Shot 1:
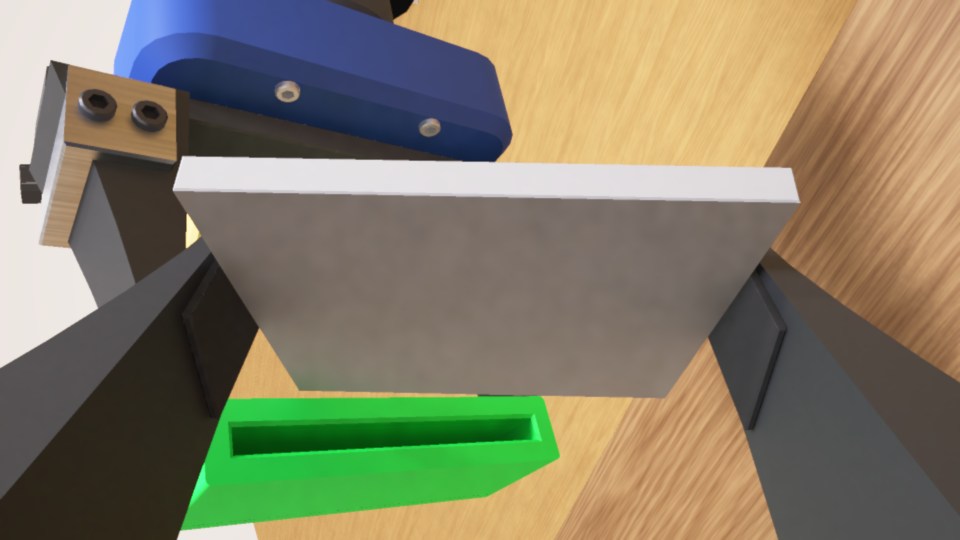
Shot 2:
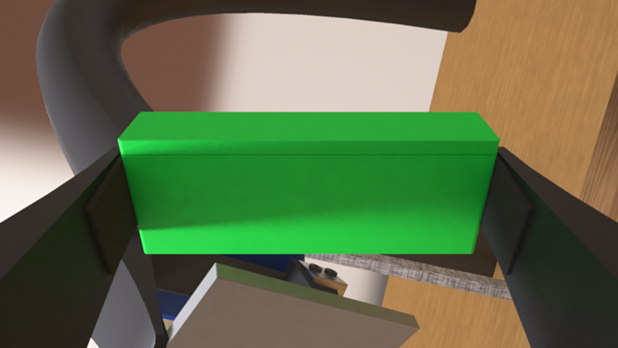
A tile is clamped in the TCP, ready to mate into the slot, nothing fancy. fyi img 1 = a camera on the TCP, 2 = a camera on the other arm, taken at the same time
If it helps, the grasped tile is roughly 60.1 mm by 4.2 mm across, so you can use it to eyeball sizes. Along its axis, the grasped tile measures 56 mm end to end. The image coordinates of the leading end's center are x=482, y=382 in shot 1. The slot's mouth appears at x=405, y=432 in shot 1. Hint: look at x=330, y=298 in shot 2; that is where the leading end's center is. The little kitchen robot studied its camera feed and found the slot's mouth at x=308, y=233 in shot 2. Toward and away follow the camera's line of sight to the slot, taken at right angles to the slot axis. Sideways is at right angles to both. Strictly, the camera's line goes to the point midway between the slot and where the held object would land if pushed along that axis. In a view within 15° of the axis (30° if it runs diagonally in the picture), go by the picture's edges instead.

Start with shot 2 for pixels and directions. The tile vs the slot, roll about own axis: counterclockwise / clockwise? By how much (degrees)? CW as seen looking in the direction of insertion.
Clockwise, 15 deg
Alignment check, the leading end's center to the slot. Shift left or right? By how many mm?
Left, 5.2 mm
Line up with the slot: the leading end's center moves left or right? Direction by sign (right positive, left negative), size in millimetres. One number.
-5.2
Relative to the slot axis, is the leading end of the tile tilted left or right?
Right
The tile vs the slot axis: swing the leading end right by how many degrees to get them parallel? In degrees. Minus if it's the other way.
-33
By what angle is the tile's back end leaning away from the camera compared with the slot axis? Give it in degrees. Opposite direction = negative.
-2
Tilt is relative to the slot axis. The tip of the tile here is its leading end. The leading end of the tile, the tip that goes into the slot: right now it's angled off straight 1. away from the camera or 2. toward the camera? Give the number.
1
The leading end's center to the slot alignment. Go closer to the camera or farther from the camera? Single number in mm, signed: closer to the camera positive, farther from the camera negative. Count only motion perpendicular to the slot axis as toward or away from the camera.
-1.6
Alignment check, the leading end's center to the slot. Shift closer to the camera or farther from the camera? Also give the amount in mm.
Farther, 1.6 mm
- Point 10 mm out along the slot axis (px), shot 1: x=433, y=411
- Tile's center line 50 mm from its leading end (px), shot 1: x=485, y=212
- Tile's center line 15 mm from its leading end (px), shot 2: x=296, y=335
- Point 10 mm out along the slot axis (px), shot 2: x=308, y=268
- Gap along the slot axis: 18.1 mm
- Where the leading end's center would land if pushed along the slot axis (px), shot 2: x=332, y=238
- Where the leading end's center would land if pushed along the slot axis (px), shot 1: x=428, y=422
